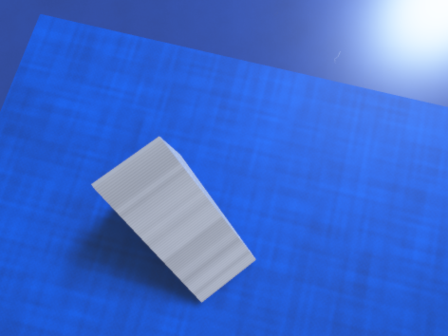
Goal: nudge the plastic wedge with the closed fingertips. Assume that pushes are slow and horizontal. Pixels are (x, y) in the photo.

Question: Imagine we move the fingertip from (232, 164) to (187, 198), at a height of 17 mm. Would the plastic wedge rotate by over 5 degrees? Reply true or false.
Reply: false
